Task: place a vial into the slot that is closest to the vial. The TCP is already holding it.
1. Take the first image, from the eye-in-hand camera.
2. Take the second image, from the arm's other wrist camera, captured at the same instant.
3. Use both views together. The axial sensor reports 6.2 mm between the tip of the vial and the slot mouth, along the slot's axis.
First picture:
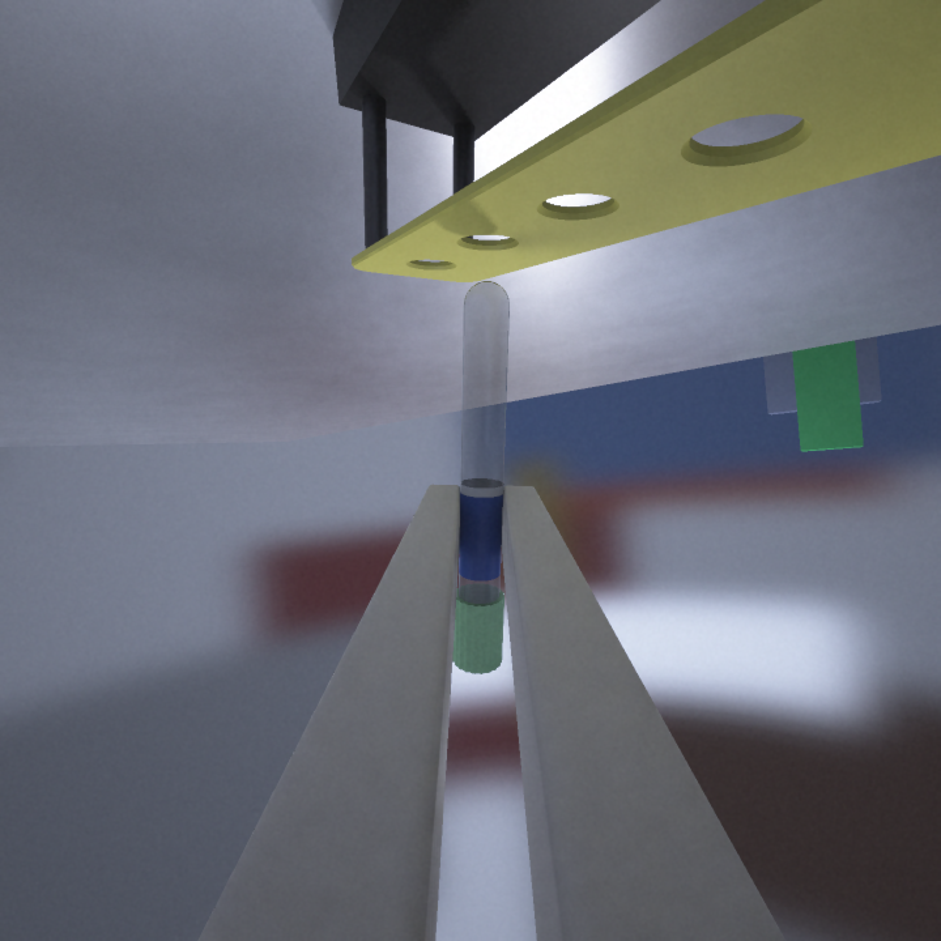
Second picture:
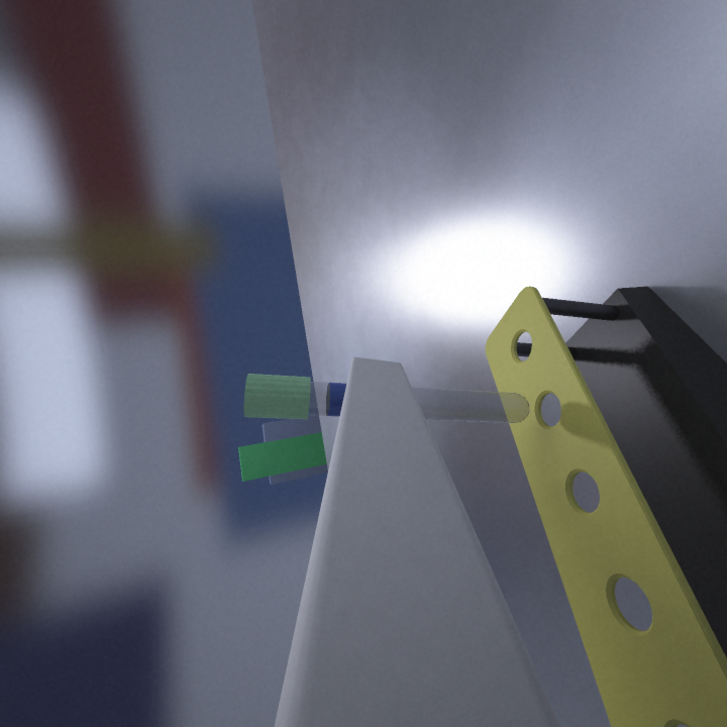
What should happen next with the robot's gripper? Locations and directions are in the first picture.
It's lined up and straight, so slide it straight in.
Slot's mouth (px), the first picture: (487, 243)
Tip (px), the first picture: (487, 281)
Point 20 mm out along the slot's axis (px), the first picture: (484, 361)
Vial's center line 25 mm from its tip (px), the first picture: (483, 423)
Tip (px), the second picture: (526, 408)
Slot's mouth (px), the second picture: (547, 409)
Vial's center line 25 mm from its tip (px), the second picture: (441, 404)
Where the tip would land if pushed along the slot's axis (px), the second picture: (546, 409)
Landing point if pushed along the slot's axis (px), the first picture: (488, 243)

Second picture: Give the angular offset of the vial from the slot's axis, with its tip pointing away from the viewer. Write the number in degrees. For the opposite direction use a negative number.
0
